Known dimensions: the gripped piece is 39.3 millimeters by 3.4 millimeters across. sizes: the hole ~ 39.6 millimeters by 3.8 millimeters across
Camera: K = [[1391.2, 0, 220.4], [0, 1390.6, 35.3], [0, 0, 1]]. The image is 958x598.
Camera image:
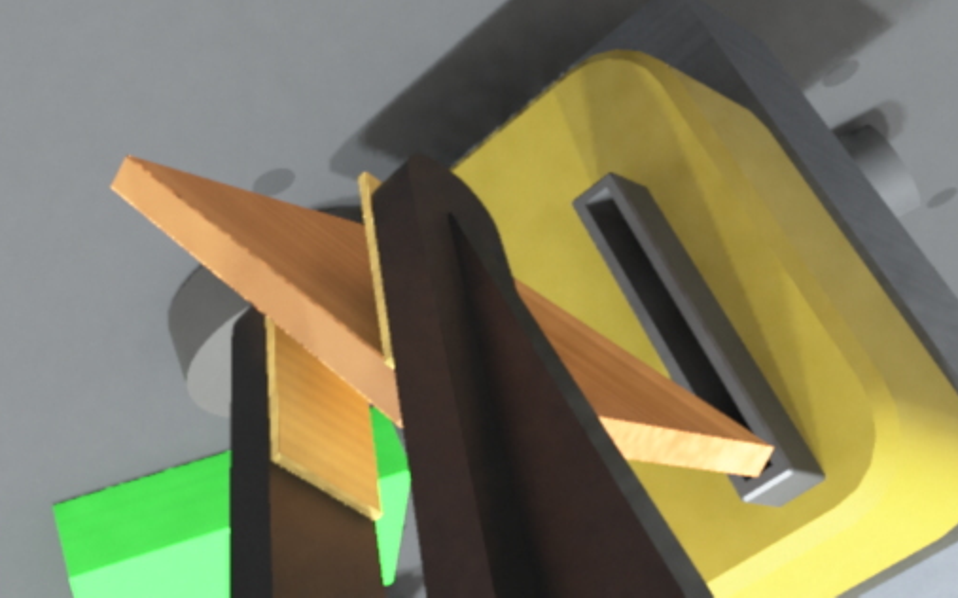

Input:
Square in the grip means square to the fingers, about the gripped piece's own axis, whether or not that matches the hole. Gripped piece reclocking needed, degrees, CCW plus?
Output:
-24.0°
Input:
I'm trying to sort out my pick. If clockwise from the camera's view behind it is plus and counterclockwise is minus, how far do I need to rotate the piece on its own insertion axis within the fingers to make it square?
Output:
24.0°
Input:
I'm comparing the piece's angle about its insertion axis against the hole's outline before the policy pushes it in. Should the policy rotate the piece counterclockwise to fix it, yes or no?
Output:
No.
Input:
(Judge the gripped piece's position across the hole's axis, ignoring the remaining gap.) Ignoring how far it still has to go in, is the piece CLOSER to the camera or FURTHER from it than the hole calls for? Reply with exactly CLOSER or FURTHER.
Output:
CLOSER
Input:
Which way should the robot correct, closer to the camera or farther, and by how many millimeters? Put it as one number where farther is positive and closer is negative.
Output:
+2 mm
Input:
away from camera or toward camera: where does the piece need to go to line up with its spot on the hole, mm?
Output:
away from camera, 2 mm
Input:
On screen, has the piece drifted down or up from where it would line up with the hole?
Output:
Down
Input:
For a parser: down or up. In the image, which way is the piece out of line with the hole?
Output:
down
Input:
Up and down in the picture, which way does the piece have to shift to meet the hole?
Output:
Up
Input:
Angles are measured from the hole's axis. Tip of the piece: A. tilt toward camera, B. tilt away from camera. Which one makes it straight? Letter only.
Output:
A
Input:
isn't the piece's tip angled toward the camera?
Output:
no
